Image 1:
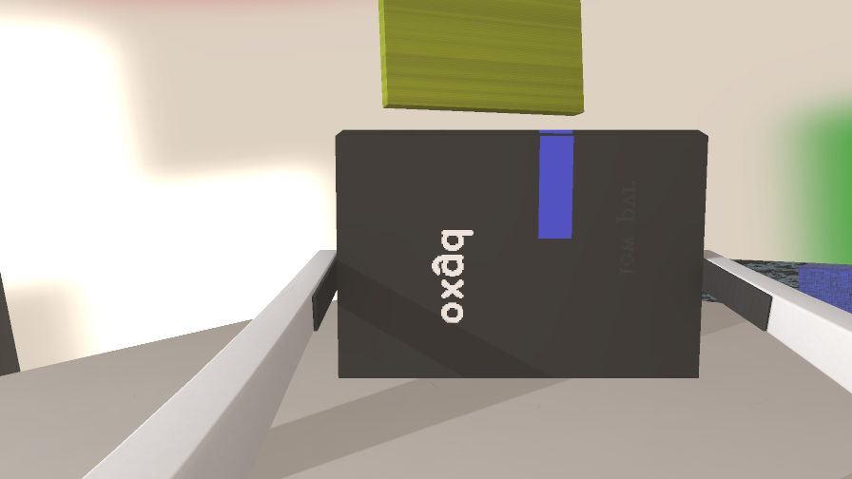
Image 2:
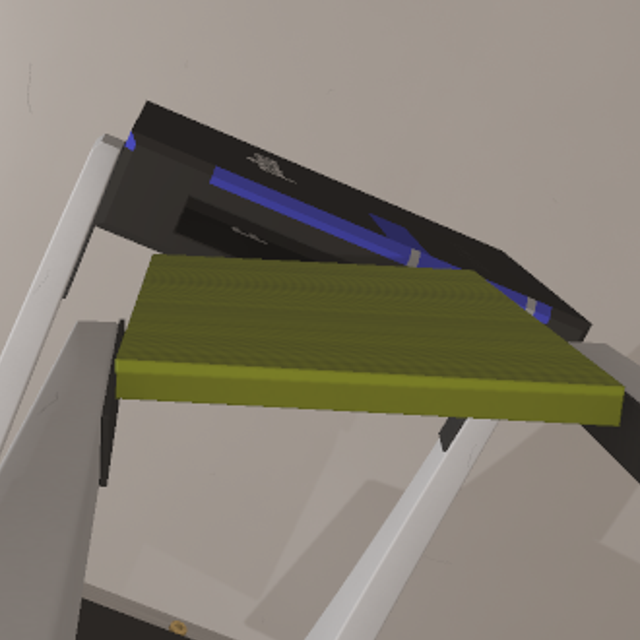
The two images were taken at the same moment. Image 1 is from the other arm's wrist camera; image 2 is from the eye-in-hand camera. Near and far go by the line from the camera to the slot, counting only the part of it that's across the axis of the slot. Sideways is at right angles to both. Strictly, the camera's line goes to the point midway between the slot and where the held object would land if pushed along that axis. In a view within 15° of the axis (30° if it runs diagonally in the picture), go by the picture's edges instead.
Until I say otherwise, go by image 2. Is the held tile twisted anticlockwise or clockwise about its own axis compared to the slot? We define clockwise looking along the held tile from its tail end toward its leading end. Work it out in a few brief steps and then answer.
Across its leading end, its midline runs from (152, 266) to (471, 282)
Matched to the slot, that would run from (164, 212) to (455, 335)
So it's rolled about 20° anticlockwise
Answer: anticlockwise
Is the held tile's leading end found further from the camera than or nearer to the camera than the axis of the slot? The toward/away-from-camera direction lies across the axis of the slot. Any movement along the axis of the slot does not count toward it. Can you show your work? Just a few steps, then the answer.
Image 2: leading end at (311, 274), slot at (330, 276)
Image 1: leading end at (488, 110), slot at (506, 133)
Let g be the gap along the axis, d the offset away from image 2's camera, and s the offset to the right in image 2
s ≈ -3.0 mm
In image 2 it looks -1.7 mm out along the axis: 0.27 g + 0.96 d + 0.03 s = -1.7
In image 1 it looks 5.8 mm out along the axis: 0.99 g + 0.07 d - 0.1 s = 5.8
Solving: g = 5.8 mm, d = -3.3 mm
Answer: nearer
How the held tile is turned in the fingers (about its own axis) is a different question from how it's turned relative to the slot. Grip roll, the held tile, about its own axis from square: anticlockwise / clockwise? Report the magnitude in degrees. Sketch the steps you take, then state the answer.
Across its leading end, its midline runs from (152, 266) to (471, 282)
Square in the fingers, that would run from (152, 266) to (471, 282)
So it's rolled about 0°
Answer: 0°
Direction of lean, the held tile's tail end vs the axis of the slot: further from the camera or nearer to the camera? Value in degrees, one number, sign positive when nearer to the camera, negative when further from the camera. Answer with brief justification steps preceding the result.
Leading end at (311, 274)
50 mm back along its center line: (345, 346)
If it were straight, that would be at (350, 369)
The difference has a component of 23.1 px nearer to the camera
At about 7.37 px/mm, that's 23.1 / 7.37 = 3.1 mm
Its tail end leans asin(3.1 / 50) = 4° that way, so its leading end points further from the camera
Answer: +4
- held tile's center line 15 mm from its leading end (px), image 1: (486, 51)
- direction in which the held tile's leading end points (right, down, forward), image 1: [0.04, 1.00, 0.03]
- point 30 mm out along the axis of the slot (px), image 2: (354, 324)
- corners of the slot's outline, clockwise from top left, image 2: (189, 196), (484, 319), (466, 353), (174, 232)
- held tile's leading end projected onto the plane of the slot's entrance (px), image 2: (307, 266)
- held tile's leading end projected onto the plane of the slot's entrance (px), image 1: (488, 133)
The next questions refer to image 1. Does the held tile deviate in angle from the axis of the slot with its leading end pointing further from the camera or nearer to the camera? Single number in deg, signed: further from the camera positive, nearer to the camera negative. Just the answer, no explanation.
-3
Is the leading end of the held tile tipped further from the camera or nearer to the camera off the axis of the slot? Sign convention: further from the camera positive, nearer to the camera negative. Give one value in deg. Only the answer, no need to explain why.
-3
